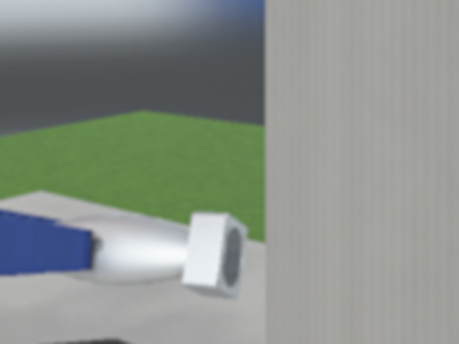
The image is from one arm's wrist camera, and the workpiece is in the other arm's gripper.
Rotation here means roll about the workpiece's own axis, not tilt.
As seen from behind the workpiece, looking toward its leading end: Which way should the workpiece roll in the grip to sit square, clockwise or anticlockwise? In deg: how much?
15 deg clockwise
